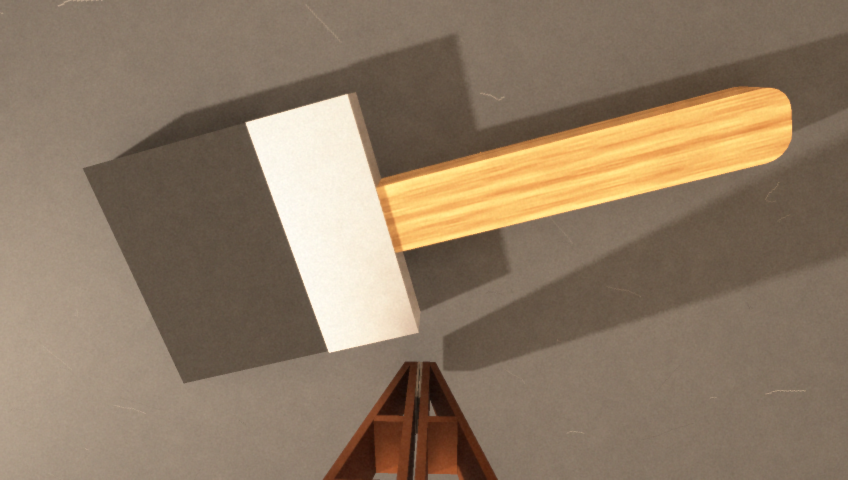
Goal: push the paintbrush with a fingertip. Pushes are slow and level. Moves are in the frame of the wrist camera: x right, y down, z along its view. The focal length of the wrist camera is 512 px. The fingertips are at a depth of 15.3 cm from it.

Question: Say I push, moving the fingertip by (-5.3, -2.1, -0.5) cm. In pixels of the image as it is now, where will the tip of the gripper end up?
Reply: (236, 310)

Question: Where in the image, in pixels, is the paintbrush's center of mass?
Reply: (362, 221)

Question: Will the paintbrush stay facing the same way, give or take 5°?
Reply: No
